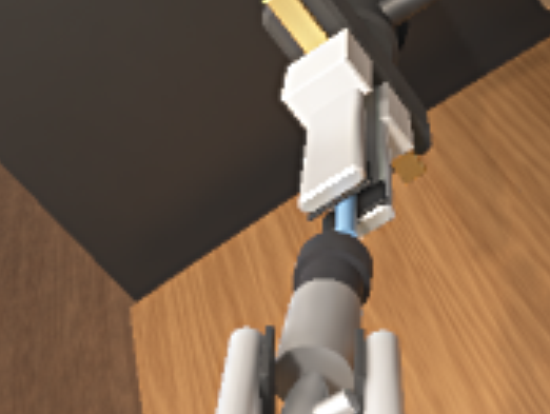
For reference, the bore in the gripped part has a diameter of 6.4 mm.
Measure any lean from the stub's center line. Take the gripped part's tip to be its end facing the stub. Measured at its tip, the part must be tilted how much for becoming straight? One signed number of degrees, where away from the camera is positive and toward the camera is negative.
-4°
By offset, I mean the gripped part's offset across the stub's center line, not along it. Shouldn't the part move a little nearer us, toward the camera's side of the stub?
No
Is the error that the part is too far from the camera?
No
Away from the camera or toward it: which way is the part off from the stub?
toward
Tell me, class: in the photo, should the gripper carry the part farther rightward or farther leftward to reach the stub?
It should carry it farther rightward.
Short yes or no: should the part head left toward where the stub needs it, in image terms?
No
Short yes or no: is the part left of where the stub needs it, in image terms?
Yes
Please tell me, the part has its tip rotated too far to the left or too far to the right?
Too far to the right.
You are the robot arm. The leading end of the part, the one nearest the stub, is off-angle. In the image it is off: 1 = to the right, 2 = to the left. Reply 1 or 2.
1
